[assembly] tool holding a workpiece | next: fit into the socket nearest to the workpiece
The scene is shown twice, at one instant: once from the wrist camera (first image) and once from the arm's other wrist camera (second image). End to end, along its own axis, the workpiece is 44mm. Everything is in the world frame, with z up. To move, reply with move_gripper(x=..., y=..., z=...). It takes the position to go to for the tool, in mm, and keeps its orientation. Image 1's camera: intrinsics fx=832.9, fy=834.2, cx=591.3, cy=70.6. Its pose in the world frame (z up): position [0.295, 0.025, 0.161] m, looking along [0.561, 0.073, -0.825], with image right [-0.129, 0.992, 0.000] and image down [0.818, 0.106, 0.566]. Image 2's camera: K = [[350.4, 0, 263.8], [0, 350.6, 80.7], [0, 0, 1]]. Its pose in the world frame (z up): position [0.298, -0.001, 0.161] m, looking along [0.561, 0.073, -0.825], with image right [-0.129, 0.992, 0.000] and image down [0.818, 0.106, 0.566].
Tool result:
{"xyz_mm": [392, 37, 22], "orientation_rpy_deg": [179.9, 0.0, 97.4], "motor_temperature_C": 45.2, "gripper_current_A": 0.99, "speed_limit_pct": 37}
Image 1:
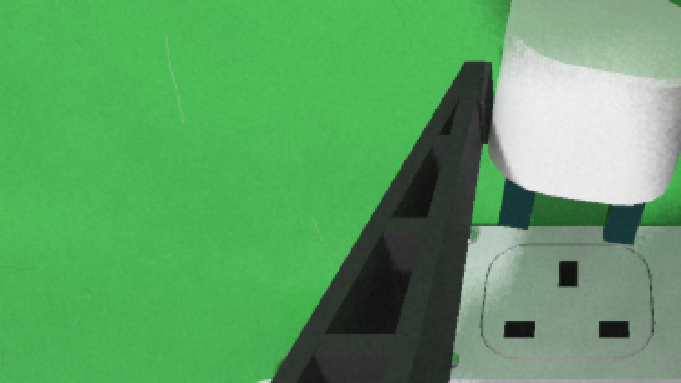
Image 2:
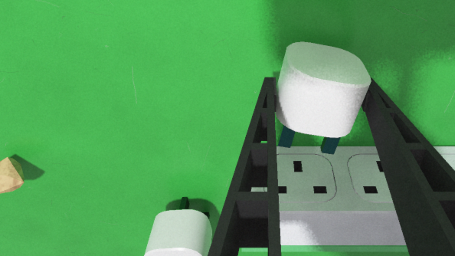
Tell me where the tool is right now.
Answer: [392, 37, 22]
